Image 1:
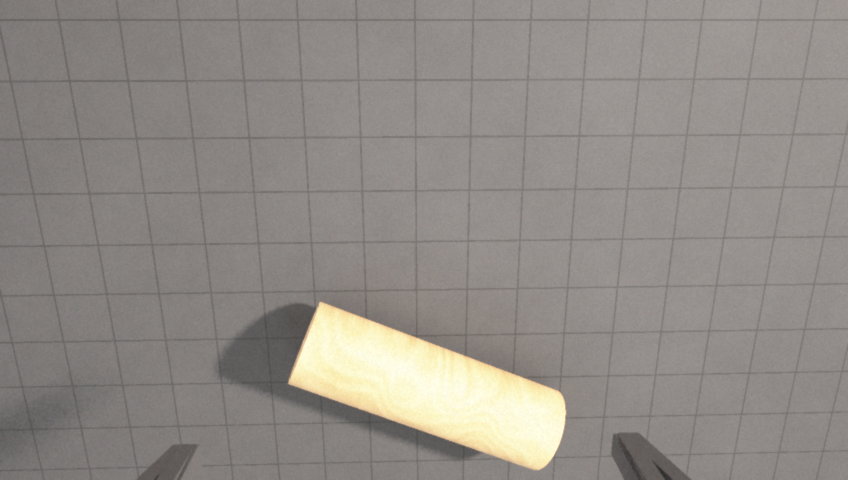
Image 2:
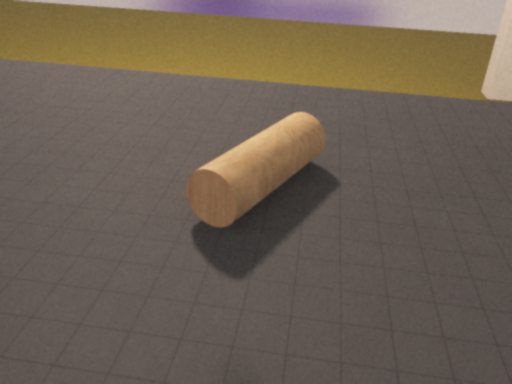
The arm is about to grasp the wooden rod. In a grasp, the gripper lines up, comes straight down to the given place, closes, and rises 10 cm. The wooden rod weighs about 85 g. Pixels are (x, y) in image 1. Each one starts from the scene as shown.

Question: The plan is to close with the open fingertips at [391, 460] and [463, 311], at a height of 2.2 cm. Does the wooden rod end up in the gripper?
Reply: Yes.

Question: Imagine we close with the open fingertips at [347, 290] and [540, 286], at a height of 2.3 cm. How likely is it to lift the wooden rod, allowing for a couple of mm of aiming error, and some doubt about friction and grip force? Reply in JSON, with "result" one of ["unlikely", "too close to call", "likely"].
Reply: {"result": "unlikely"}

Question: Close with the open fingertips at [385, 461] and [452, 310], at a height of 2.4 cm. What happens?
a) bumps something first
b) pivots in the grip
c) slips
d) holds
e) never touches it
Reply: d

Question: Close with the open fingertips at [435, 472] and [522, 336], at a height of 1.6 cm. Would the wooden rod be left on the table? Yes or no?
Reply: No

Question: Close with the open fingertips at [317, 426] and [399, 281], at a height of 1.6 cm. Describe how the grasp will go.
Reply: It's held firmly, and lifts cleanly.

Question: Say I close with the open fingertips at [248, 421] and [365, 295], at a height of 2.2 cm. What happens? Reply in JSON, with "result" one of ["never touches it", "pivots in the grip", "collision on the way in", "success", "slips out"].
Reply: {"result": "slips out"}

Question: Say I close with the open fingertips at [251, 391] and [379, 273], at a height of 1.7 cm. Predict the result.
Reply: It slips out as the fingers close.

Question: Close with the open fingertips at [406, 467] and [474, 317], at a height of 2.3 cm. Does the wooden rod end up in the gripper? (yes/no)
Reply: yes
